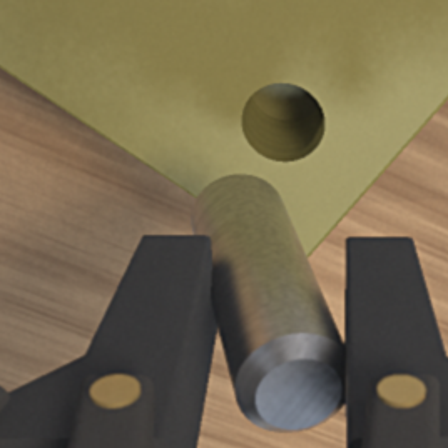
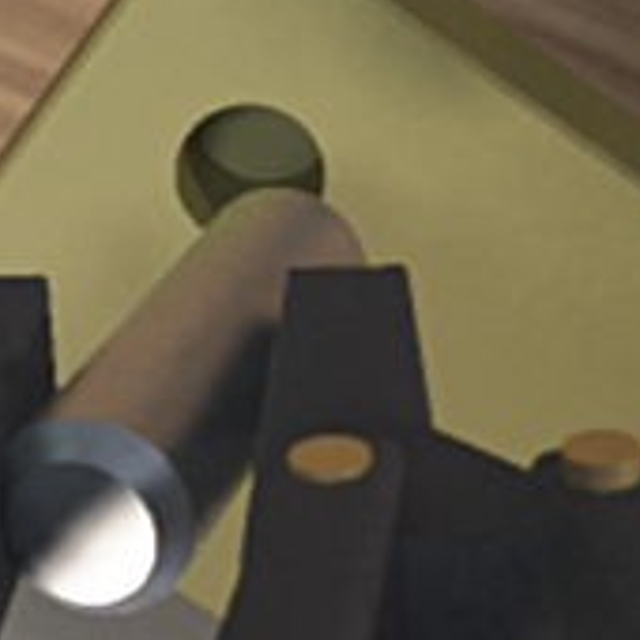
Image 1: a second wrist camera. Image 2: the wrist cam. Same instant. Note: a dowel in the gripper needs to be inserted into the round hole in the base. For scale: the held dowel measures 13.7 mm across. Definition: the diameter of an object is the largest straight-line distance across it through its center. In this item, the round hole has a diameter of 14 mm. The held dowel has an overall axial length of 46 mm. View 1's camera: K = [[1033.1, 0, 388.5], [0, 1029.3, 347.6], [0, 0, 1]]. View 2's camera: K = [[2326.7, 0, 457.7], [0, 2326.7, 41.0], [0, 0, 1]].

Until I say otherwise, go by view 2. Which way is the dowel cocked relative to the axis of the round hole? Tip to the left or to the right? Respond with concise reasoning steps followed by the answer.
Tip at (292, 259)
30 mm back along its center line: (166, 420)
If it were straight, that would be at (264, 421)
The difference has a component of 96.4 px to the left
At about 14.71 px/mm, that's 96.4 / 14.71 = 6.6 mm
Its rear end leans asin(6.6 / 30) = 13° that way, so its tip points to the right
Final answer: right
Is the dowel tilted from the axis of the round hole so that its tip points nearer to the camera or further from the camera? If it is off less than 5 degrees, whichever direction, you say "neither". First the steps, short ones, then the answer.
Tip at (292, 259)
30 mm back along its center line: (166, 420)
If it were straight, that would be at (264, 421)
The difference has a component of 22.8 px further from the camera
At about 13.42 px/mm, that's 22.8 / 13.42 = 1.7 mm
Its rear end leans asin(1.7 / 30) = 3° that way, so its tip points nearer to the camera
Final answer: neither
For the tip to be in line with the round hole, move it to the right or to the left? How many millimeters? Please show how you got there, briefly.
Tip at (292, 259), round hole at (250, 175)
Gap along the axis ≈ 27.8 mm
Pushed straight in, it lands at (311, 148)
Its miss has a component of 54.6 px to the right
Scale that way ≈ 10.89 px/mm
Offset = 54.6 / 10.89 = 5.0 mm
Final answer: left, 5.0 mm
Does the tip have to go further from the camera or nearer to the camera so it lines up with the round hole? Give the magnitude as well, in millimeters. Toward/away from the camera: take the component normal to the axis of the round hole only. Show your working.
View 2: tip at (292, 259), round hole at (250, 175)
View 1: tip at (236, 211), round hole at (283, 123)
Let g be the gap along the axis, d the offset away from view 2's camera, and s the offset to the right in view 2
s ≈ 5.0 mm
In view 2 it looks 5.7 mm out along the axis: 0.34 g + 0.94 d - 0.03 s = 5.7
In view 1 it looks 13.4 mm out along the axis: 0.38 g - 0.92 d - 0.11 s = 13.4
Solving: g = 27.6 mm, d = -3.8 mm
Final answer: further, 3.8 mm
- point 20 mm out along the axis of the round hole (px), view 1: (278, 173)
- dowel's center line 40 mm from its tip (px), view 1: (288, 364)
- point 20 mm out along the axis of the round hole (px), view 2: (231, 255)
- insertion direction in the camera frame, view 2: [-0.01, -0.28, 0.96]
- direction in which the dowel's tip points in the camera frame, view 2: [0.22, -0.28, 0.94]
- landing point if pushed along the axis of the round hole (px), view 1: (249, 136)
